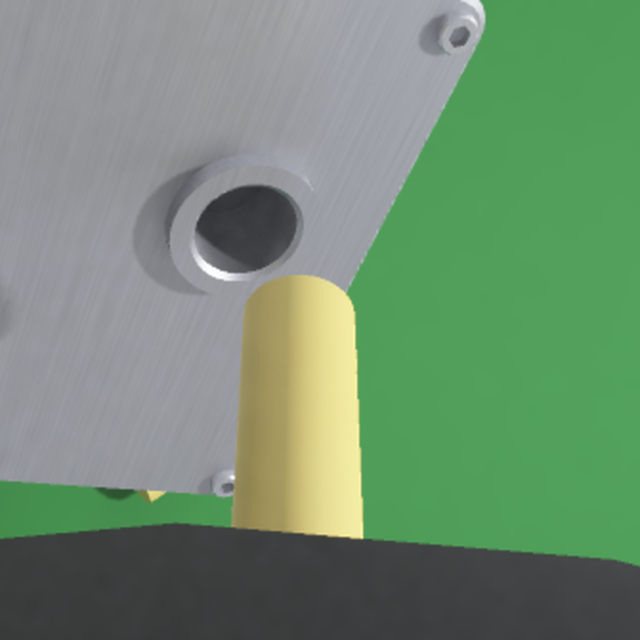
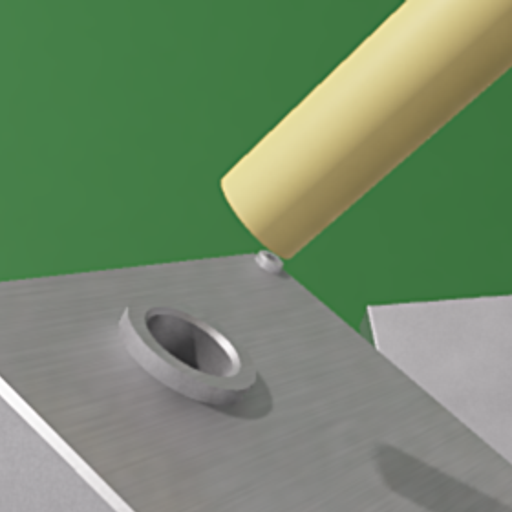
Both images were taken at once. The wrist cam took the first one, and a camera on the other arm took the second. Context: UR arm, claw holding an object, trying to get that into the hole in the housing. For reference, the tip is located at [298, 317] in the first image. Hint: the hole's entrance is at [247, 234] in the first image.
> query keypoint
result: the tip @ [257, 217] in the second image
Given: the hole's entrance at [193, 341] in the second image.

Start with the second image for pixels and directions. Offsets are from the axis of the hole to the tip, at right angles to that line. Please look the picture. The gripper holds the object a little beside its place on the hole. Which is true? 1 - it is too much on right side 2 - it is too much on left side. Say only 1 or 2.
2
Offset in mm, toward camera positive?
2 mm
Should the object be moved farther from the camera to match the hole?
Yes
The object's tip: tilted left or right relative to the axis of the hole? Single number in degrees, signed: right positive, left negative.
-16
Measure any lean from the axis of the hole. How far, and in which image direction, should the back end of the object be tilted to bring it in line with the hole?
16° to the left
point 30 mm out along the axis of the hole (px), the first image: [297, 357]
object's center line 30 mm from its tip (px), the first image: [297, 477]
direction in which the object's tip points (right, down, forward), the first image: [0.00, -0.77, 0.64]
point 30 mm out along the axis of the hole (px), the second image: [289, 188]
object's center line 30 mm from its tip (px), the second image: [417, 72]
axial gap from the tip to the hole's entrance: 24 mm
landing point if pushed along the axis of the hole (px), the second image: [181, 340]
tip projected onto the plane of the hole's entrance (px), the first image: [257, 220]
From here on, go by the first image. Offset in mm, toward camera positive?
2 mm
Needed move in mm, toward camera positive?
-2 mm
